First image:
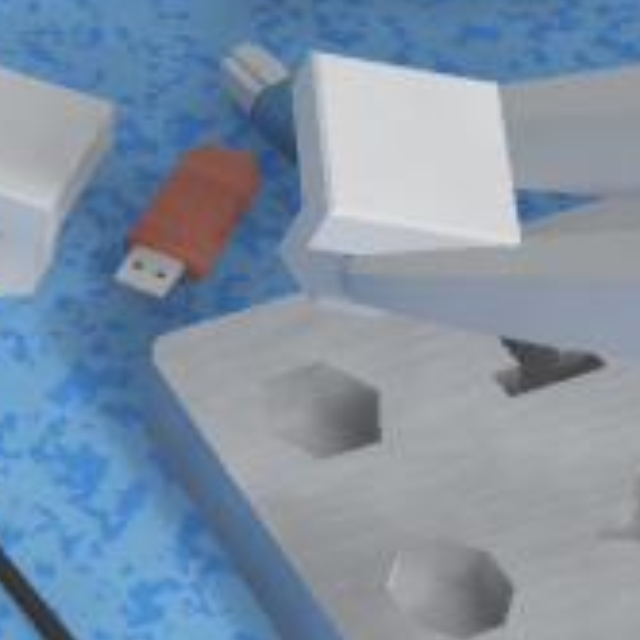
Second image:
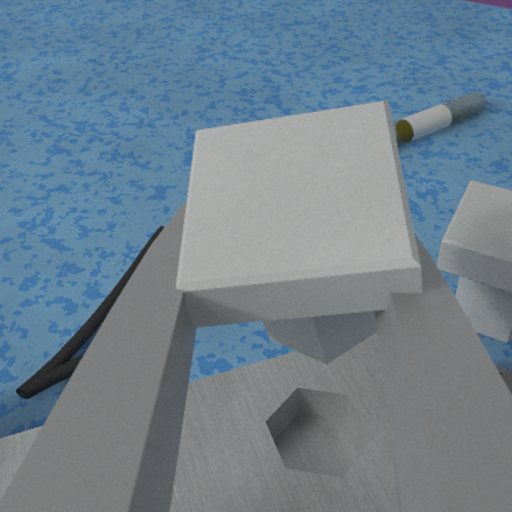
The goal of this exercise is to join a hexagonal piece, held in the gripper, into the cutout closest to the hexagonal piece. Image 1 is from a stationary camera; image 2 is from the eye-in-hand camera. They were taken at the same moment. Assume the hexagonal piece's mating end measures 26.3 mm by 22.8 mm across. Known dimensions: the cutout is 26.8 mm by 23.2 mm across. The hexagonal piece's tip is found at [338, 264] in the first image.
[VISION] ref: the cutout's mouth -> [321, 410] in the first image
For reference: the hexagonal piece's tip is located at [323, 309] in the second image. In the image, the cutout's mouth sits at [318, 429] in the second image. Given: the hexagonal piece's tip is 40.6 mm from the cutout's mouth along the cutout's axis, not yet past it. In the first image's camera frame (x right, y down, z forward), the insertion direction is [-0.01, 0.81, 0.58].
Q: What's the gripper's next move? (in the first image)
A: Swing the hexagonal piece's upper end 16° left and 8° away from the camera, pivoting on its lower end. Twist it 23° counterclockwise, as seen from its upper end. Shift the hexagonal piece 0.8 mm right and 0.6 mm away from the camera. Then slide it straight in.

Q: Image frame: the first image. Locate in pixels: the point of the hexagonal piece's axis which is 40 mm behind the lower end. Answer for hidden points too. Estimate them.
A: [416, 143]

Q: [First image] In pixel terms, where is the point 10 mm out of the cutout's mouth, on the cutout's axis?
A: [326, 374]

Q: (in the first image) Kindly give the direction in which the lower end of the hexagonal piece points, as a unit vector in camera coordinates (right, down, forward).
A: [-0.24, 0.66, 0.71]

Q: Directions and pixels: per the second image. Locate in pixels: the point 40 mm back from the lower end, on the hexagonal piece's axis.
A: [290, 184]

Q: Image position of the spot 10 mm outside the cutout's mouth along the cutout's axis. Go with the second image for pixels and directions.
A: [320, 404]

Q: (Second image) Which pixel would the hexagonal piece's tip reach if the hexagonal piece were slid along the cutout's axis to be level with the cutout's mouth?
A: [316, 426]

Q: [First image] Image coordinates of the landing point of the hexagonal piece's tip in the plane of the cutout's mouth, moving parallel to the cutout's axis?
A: [317, 411]
